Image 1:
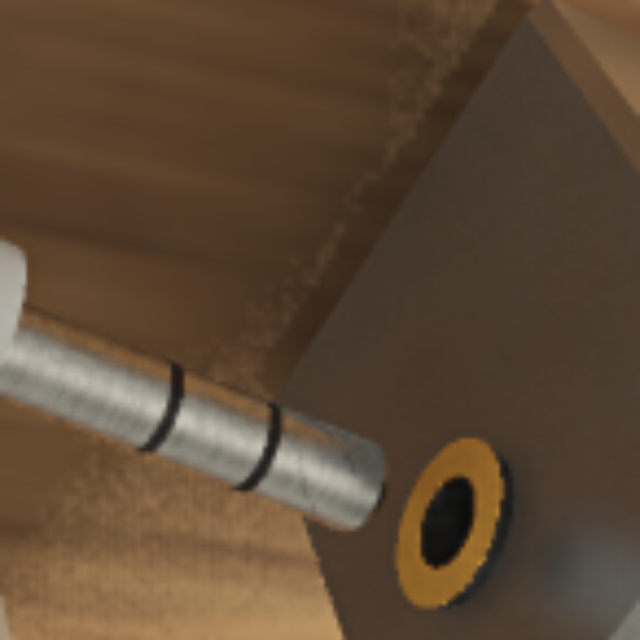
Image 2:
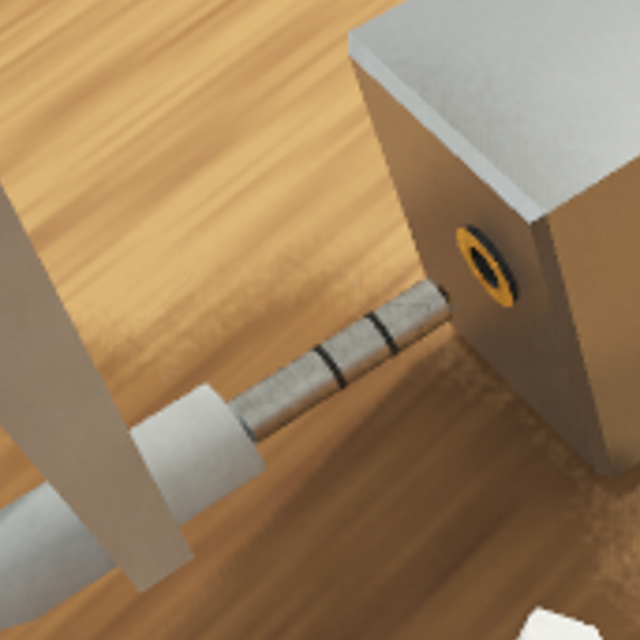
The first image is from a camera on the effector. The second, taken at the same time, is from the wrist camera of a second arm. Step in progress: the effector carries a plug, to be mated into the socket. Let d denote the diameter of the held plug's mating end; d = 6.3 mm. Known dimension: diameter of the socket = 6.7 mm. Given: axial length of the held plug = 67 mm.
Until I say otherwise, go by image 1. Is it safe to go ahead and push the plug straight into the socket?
Yes. It's lined up and straight, so guide it straight in.
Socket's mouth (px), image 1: (447, 522)
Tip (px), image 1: (369, 491)
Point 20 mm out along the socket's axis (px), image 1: (197, 425)
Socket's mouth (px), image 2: (484, 268)
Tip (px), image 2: (443, 294)
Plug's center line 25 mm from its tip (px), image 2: (272, 403)
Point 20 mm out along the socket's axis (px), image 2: (351, 352)
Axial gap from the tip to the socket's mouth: 6.3 mm
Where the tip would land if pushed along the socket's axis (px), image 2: (484, 268)
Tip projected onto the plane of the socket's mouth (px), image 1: (447, 521)
